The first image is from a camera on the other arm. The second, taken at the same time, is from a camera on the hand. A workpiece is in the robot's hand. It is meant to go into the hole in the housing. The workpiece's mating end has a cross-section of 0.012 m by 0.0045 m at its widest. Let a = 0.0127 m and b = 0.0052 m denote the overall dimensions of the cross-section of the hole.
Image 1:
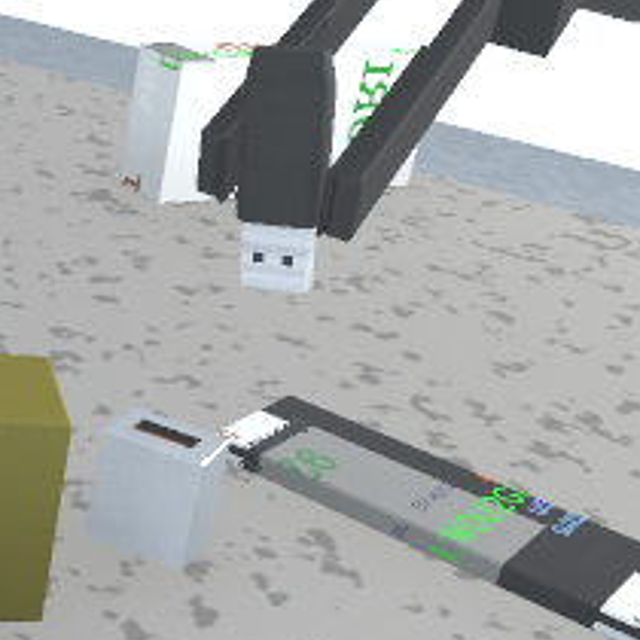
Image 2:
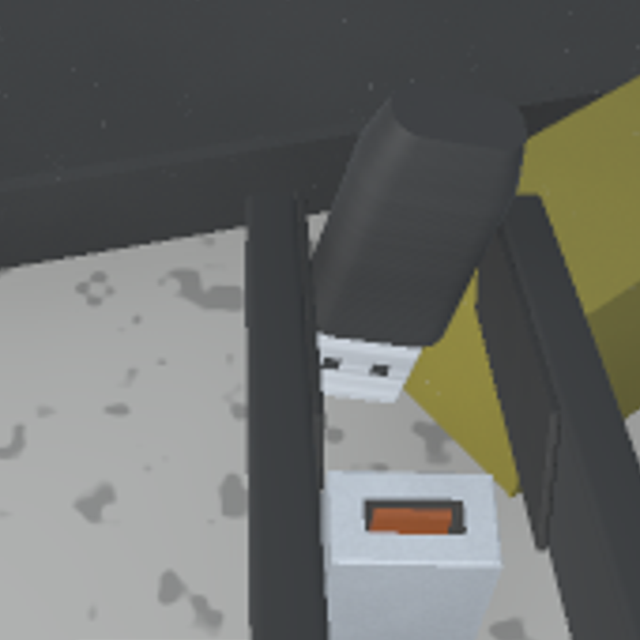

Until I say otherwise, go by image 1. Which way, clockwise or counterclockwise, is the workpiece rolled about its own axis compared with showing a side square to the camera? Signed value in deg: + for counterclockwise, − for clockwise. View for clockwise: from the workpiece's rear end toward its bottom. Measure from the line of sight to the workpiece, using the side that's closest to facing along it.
-19

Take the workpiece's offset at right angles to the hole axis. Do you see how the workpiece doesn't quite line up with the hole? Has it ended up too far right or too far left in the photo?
It's ended up too far right.

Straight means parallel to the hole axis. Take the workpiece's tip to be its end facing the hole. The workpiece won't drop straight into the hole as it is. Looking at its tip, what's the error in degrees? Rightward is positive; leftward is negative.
+8°

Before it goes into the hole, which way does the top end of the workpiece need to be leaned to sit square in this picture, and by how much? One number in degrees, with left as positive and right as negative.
-8°

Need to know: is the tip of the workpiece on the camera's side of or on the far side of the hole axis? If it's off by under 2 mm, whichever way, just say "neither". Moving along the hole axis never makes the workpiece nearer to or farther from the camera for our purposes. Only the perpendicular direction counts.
neither

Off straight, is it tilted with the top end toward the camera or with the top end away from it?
Top away
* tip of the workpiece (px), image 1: (275, 287)
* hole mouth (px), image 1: (166, 433)
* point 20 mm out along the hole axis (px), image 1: (185, 338)
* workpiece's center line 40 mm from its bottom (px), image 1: (291, 54)
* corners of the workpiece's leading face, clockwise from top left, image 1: (238, 286), (247, 279), (312, 288), (303, 294)
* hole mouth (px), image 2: (414, 516)
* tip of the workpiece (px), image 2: (340, 381)
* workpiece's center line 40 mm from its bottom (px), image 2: (456, 124)
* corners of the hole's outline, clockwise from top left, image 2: (363, 497), (463, 499), (466, 534), (364, 532)
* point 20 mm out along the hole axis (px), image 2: (440, 423)
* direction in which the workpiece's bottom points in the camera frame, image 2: [-0.22, 0.68, 0.70]
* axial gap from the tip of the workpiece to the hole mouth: 33.0 mm
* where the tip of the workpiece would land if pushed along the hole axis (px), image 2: (309, 541)
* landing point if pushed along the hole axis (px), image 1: (238, 448)

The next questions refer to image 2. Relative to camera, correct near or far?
Far

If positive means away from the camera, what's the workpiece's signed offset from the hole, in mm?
-7.1 mm

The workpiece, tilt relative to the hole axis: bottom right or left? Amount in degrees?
left, 9°

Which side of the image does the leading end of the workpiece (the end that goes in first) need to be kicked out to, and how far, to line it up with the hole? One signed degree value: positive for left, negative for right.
-9°
